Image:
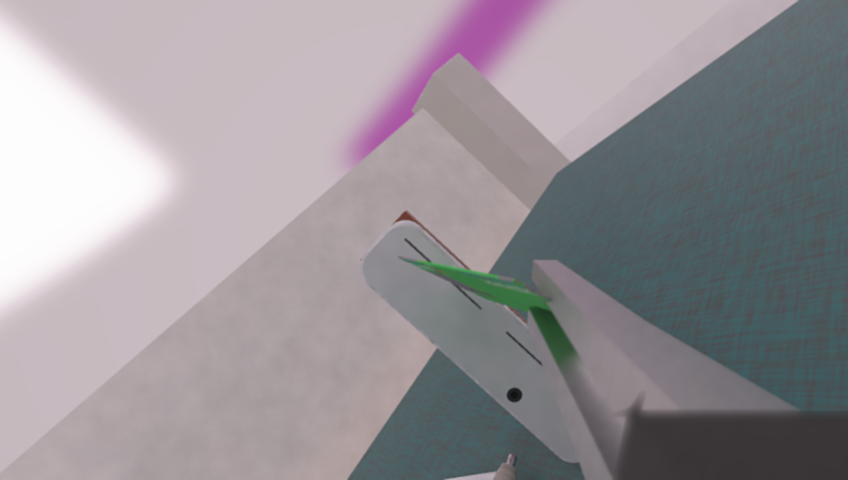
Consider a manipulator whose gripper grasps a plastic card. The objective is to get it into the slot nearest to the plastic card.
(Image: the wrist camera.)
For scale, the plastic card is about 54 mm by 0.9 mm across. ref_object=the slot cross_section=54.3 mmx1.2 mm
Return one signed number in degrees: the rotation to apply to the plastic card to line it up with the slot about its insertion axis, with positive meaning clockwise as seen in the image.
17
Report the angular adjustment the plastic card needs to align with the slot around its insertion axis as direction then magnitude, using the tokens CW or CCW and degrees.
CW 17
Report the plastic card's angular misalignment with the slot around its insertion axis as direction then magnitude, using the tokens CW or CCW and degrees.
CCW 17
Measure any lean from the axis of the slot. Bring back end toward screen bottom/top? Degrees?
Toward screen bottom, 3°
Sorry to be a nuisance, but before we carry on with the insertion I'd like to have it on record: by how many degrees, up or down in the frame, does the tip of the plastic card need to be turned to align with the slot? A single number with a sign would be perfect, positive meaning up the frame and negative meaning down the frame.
+3°
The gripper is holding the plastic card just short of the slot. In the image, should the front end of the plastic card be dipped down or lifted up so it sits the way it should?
up
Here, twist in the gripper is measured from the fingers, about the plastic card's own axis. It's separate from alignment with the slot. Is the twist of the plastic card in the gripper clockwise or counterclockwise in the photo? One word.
clockwise
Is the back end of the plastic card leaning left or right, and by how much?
Right, 23°
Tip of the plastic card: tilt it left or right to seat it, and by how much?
Right by 23°
